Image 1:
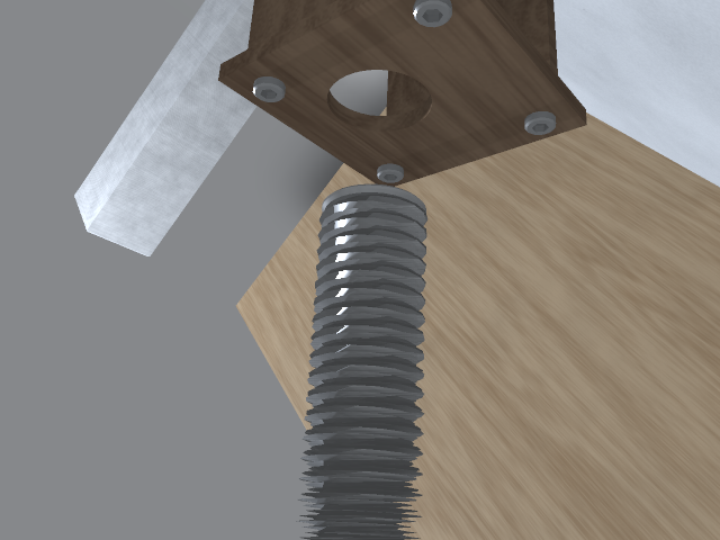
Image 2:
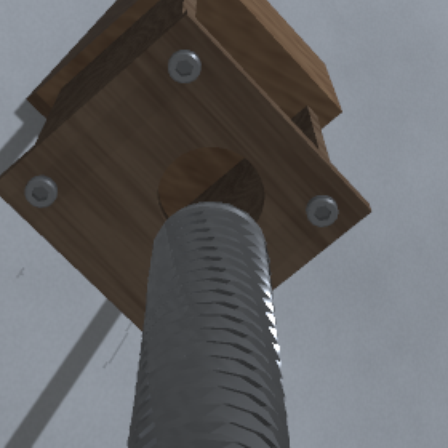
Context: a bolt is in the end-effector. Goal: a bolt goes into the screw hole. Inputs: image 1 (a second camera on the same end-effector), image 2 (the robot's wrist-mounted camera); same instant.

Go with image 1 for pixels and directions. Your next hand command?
It's lined up and straight, so guide it straight in.
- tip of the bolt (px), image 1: [374, 207]
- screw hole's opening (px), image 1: [379, 102]
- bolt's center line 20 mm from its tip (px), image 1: [367, 338]
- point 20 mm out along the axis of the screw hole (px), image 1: [373, 218]
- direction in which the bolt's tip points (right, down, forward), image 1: [0.05, -0.93, 0.36]
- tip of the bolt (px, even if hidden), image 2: [210, 252]
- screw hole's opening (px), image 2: [211, 197]
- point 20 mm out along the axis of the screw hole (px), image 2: [210, 258]
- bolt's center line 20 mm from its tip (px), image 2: [209, 332]
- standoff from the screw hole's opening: 18.2 mm
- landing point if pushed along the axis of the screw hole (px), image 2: [211, 196]
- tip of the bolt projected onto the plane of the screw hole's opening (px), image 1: [379, 102]
